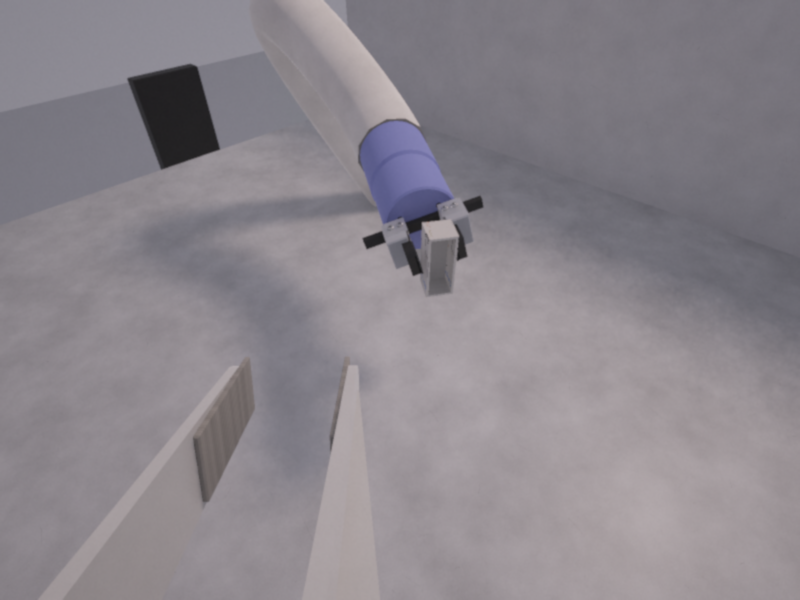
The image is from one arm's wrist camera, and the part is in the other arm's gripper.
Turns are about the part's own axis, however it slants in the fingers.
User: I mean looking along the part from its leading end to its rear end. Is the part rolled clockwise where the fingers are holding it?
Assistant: yes

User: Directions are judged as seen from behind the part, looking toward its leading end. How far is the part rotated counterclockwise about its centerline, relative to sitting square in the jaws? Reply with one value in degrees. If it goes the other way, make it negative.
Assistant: 15

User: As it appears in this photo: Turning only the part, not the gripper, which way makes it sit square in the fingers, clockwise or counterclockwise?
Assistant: counterclockwise

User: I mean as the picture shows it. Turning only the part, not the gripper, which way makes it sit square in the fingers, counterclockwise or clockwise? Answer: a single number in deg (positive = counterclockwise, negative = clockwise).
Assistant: 15
